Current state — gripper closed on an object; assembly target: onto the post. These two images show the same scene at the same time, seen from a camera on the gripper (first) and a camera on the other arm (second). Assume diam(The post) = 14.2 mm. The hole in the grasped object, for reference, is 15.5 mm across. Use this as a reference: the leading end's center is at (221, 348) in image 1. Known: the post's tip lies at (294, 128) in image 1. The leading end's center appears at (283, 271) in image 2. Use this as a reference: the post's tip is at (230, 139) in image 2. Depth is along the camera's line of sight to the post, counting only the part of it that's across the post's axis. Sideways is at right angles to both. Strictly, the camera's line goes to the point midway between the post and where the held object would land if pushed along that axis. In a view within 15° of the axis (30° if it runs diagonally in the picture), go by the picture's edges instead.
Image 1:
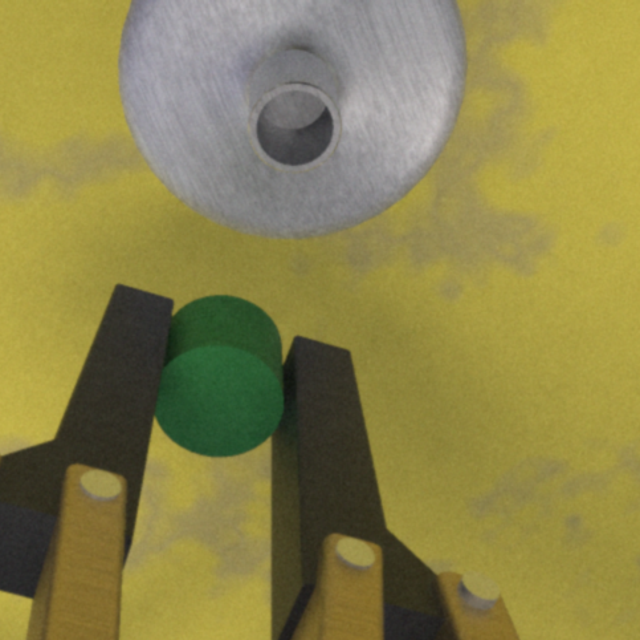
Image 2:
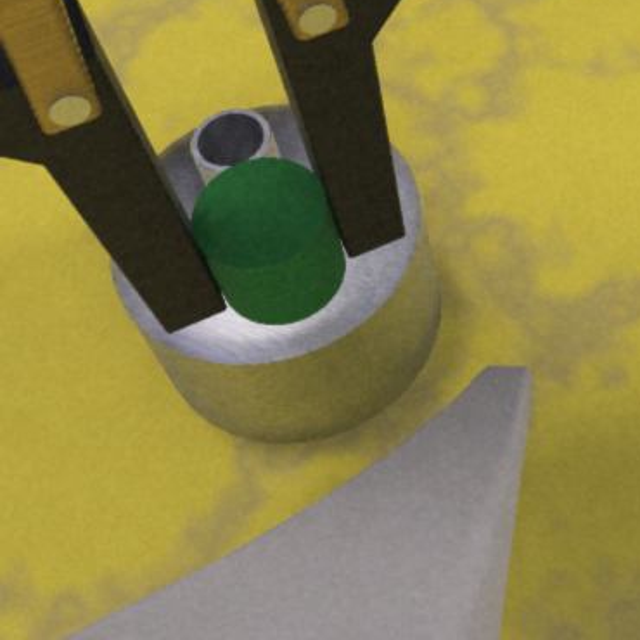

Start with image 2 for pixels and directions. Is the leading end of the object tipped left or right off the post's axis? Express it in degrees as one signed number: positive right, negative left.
0.0
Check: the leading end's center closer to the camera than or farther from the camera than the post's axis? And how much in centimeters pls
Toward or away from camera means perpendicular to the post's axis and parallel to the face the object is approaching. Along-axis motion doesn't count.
Closer, 3.5 cm
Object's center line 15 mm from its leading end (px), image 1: (218, 397)
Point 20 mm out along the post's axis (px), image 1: (298, 175)
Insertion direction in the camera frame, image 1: [0.03, -0.50, 0.87]
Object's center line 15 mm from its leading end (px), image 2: (261, 217)
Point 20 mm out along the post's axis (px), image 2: (199, 63)
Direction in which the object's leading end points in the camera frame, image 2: [0.04, 0.55, 0.83]
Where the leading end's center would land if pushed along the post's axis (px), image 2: (294, 296)
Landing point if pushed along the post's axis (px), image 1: (223, 325)
